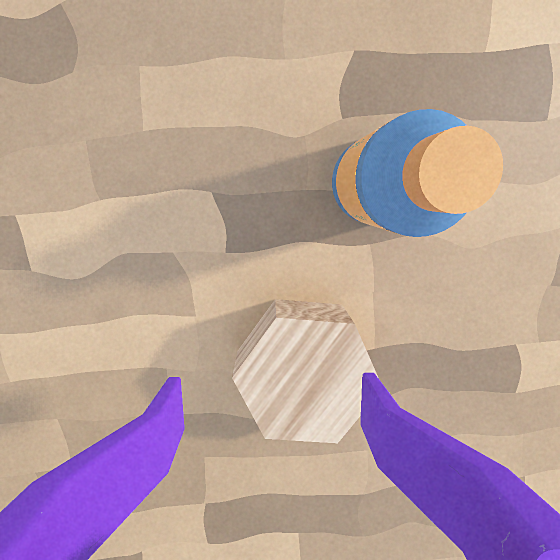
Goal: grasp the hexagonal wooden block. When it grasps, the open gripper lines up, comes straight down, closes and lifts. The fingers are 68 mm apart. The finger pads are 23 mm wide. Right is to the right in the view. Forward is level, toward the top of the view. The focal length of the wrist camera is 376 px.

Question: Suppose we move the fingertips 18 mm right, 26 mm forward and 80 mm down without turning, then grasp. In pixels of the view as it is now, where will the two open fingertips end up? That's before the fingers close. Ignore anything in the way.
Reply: [243, 286] and [360, 285]

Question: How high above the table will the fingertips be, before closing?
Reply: 24 mm

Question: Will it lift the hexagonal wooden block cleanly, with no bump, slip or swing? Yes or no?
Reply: No
